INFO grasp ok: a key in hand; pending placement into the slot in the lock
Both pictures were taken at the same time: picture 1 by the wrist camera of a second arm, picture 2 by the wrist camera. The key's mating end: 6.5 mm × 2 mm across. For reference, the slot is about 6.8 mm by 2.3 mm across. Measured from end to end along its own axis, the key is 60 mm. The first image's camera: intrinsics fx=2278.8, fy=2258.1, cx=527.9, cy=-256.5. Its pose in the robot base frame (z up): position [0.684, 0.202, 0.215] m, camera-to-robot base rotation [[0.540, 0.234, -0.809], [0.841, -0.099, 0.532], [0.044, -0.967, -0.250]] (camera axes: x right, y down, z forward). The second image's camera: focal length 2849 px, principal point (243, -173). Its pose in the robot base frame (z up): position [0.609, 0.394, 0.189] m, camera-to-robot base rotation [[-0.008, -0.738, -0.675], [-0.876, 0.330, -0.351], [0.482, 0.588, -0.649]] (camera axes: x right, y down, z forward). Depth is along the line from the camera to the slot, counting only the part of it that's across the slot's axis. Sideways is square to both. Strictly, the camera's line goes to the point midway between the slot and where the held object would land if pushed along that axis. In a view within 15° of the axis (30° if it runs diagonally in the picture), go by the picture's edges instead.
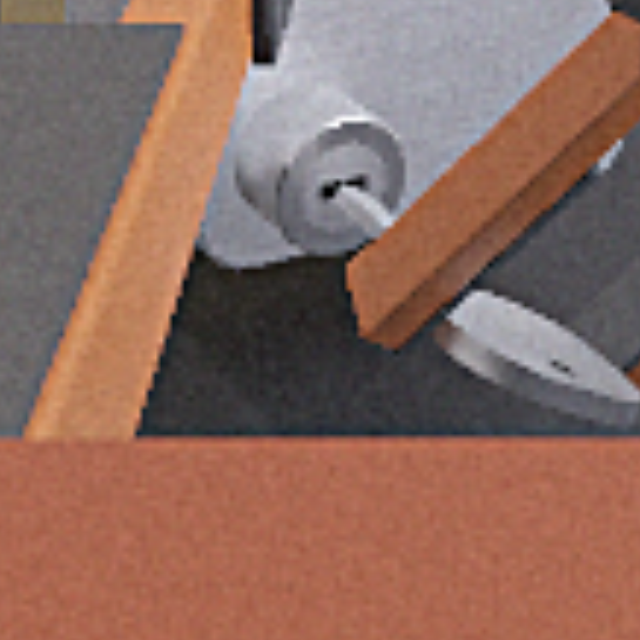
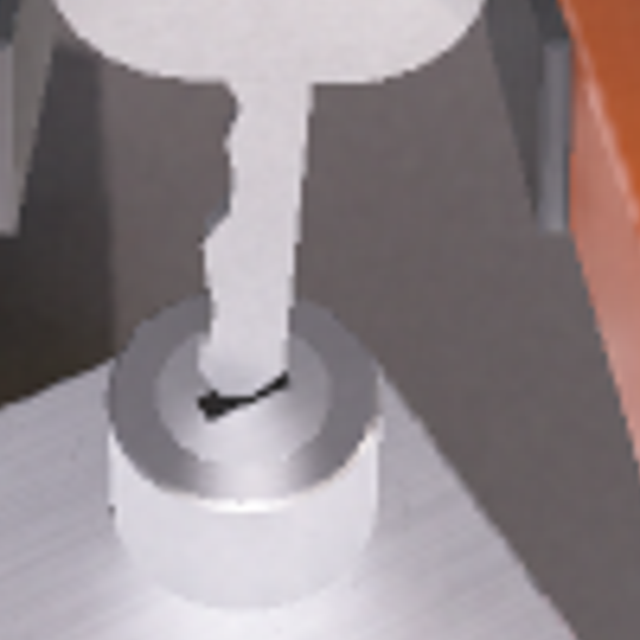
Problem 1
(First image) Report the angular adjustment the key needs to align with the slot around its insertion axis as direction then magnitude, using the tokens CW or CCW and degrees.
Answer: CCW 28.8
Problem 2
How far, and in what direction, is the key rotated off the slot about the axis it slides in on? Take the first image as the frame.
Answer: 28.8 degrees clockwise
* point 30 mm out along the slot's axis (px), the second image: (239, 111)
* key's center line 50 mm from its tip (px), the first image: (533, 359)
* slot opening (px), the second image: (243, 392)
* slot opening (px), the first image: (343, 187)
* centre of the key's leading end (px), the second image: (235, 385)
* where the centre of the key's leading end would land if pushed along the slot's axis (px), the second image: (235, 387)
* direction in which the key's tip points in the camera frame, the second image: [-0.05, 0.74, 0.67]
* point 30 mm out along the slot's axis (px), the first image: (460, 283)
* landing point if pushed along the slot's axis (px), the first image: (345, 191)
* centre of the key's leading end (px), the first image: (346, 192)
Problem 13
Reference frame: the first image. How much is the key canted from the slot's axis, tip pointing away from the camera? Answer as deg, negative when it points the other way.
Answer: 3.1
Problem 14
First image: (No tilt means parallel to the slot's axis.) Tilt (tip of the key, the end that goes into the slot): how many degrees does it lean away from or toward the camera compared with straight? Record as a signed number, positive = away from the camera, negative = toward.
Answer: 3.1°
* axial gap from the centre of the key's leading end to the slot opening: 0.2 mm
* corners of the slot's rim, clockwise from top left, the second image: (194, 399), (277, 362), (292, 384), (209, 423)
